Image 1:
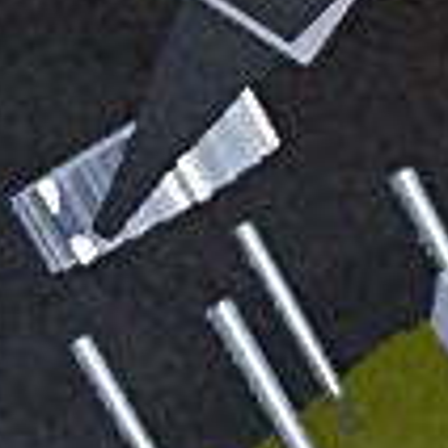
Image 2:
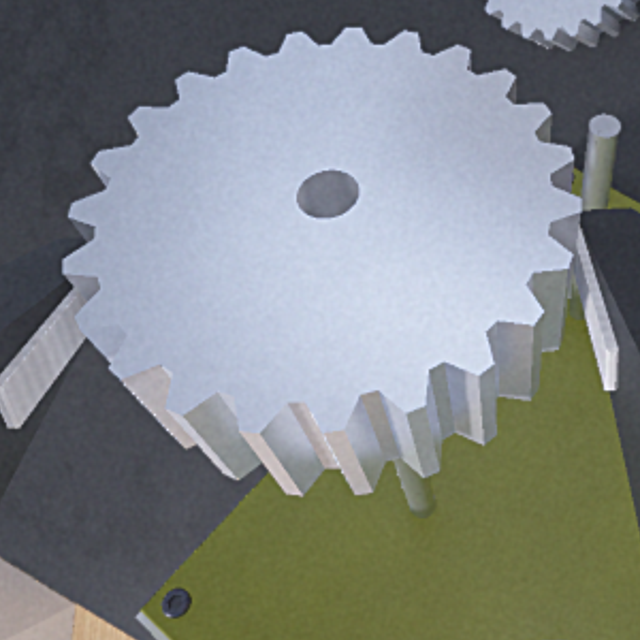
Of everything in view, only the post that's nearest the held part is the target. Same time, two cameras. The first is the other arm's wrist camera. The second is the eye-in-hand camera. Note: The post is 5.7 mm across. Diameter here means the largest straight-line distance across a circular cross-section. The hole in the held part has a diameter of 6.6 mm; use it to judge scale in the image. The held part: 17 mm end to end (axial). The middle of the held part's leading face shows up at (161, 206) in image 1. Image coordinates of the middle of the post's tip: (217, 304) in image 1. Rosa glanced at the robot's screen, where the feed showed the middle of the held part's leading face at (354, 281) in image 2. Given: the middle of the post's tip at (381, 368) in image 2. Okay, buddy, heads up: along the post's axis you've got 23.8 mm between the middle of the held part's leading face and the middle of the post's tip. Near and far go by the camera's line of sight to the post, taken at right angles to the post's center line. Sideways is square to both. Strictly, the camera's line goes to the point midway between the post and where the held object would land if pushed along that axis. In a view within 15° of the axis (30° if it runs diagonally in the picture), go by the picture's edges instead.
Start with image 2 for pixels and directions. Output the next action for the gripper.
It's lined up and straight, so push it straight on.
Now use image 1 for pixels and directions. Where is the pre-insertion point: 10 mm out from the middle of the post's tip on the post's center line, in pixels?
(194, 263)
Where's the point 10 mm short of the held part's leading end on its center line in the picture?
(137, 164)
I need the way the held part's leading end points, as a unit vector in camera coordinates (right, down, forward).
[0.51, 0.85, 0.14]
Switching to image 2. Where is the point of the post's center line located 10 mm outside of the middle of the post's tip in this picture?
(371, 336)
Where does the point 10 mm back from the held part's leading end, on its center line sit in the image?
(340, 233)
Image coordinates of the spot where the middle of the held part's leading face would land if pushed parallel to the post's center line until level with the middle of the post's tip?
(381, 368)
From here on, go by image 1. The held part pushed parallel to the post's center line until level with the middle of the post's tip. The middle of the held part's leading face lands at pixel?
(217, 304)
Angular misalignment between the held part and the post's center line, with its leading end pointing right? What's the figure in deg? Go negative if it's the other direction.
0.0
